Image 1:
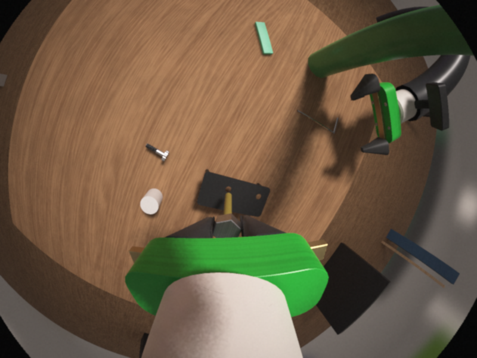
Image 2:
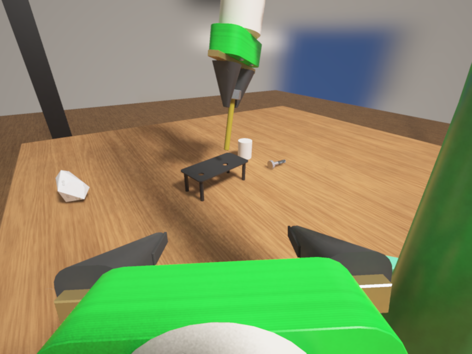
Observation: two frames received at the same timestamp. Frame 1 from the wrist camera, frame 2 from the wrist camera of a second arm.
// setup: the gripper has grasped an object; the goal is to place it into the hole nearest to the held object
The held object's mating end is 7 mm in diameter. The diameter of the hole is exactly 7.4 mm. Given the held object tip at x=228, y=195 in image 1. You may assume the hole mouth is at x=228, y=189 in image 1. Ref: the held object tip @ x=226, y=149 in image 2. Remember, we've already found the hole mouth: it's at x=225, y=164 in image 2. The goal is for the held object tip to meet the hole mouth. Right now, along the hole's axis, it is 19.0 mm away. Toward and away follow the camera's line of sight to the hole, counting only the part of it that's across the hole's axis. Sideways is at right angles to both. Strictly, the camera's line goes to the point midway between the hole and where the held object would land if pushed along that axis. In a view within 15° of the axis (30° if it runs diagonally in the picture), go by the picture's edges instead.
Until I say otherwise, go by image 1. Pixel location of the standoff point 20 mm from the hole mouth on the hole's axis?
x=231, y=195

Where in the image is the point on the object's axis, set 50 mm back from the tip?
x=227, y=216

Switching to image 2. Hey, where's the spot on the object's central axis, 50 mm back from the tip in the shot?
x=230, y=110

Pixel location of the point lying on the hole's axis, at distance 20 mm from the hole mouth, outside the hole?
x=225, y=150

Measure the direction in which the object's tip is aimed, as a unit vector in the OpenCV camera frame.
[-0.13, 0.94, 0.31]

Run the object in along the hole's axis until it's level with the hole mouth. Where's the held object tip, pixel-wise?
x=226, y=163

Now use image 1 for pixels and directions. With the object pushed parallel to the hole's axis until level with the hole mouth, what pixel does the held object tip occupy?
x=225, y=190

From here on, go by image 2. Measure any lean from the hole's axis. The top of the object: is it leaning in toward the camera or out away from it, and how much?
Out away from the camera, 10 degrees

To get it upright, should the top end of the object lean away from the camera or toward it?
toward

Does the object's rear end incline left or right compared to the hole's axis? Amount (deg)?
right, 7°

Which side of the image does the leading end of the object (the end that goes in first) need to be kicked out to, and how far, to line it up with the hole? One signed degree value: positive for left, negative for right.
-7°

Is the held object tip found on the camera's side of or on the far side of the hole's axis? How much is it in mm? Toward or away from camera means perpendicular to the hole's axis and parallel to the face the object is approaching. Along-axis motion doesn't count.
far side, 3 mm

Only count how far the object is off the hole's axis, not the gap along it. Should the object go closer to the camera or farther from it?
Closer

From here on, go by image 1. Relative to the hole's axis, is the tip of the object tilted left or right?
right

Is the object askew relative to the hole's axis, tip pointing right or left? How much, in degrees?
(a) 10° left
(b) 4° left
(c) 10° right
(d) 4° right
c
